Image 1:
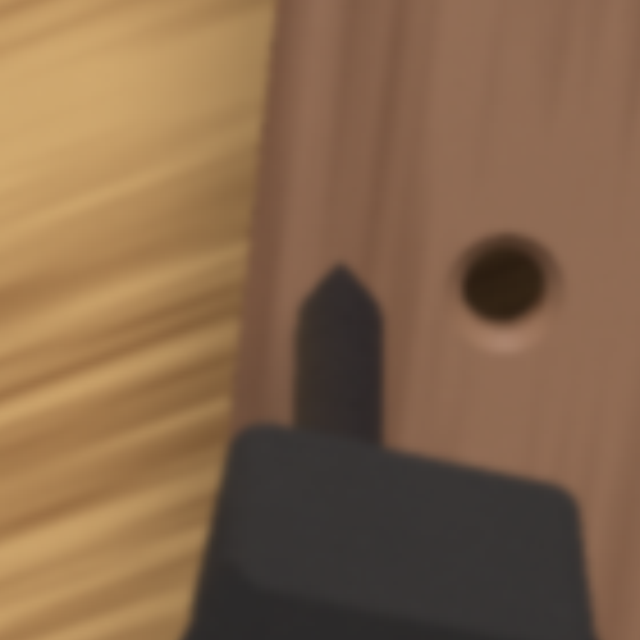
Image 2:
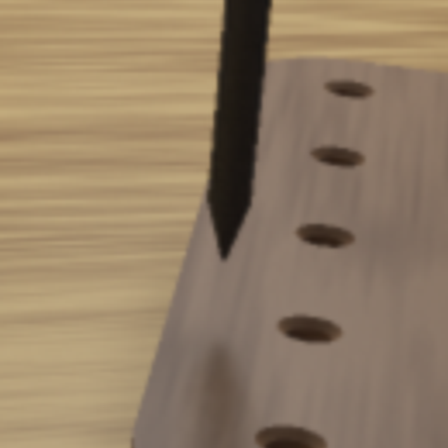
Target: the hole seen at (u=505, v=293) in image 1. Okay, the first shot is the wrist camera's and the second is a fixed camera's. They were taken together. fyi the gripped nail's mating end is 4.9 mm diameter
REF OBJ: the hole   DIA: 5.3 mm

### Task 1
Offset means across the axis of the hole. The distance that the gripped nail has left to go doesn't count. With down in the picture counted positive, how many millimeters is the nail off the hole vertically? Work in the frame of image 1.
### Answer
-3.2 mm
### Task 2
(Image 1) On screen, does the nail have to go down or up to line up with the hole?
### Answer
Down
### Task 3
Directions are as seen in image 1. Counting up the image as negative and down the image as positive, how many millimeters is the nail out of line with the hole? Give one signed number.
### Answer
-3.2 mm
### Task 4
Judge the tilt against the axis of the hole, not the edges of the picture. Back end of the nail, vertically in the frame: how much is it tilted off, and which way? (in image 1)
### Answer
10°, down
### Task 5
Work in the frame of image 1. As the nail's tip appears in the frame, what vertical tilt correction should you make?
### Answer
Tip tilted down
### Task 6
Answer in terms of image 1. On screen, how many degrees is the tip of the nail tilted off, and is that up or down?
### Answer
10°, up
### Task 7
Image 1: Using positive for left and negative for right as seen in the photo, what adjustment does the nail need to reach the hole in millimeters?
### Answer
-10.2 mm
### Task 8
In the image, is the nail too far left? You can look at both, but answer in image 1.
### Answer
Yes
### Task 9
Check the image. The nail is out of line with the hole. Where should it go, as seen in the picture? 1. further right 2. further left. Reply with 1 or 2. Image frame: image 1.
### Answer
1
